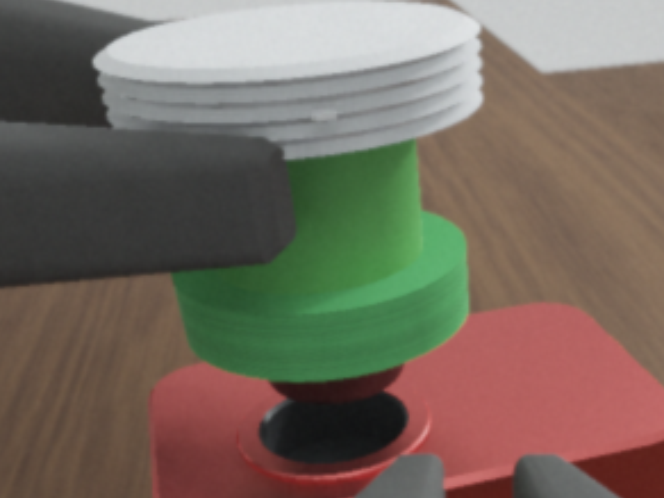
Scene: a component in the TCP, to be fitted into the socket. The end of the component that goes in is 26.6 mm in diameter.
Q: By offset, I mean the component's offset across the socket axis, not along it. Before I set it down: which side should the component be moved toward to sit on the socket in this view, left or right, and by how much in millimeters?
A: Left, 2 millimeters

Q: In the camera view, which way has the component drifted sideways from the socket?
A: To the right

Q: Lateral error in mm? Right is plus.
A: 2 mm

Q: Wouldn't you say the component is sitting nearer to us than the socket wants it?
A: No
